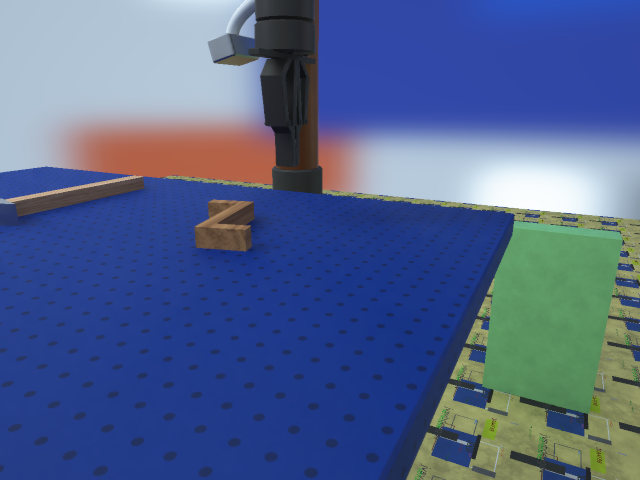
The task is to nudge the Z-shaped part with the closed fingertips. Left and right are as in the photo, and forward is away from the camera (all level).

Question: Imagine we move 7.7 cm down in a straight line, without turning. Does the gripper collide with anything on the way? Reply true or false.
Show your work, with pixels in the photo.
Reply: Path of the gripper's tip: (287, 165) to (289, 234)
Height above the table: 6.7 cm to -1.1 cm
After 6.7 cm, a finger hits the table at (281, 223).
Answer: true
